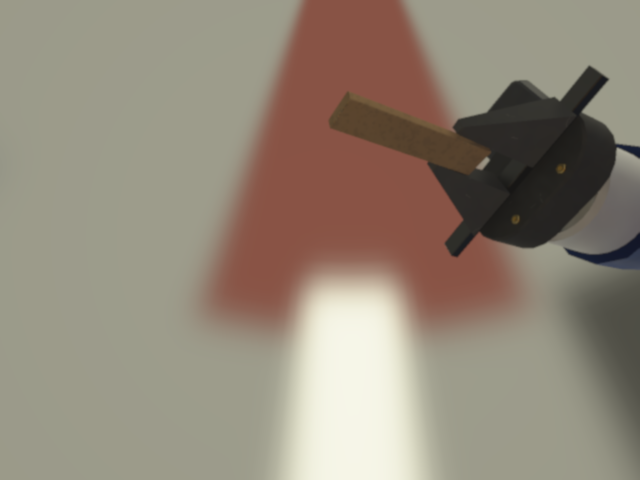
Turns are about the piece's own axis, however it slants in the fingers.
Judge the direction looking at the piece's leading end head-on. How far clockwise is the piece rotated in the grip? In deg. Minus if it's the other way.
10
